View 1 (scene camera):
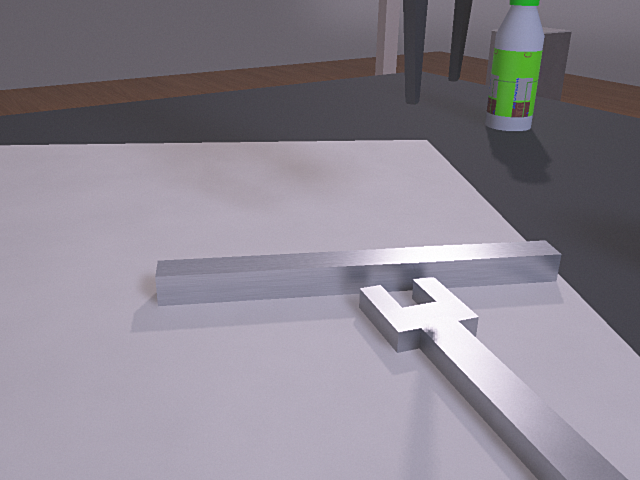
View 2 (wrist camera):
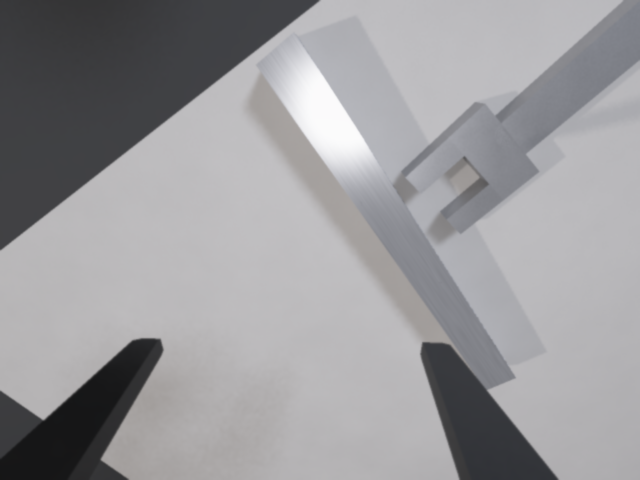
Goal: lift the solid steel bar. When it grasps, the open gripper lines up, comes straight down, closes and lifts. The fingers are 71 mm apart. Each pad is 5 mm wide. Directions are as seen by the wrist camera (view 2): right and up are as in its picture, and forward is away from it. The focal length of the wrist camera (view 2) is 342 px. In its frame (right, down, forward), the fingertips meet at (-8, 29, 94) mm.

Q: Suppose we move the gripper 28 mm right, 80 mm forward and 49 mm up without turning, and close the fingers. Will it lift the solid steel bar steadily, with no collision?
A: No

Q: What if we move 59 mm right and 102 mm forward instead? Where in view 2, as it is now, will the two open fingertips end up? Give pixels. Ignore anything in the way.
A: (347, 290) and (471, 291)

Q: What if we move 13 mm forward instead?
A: (181, 331) and (408, 335)

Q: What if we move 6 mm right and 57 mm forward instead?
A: (235, 304) and (395, 306)

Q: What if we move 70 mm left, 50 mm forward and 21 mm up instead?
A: (50, 258) and (217, 260)
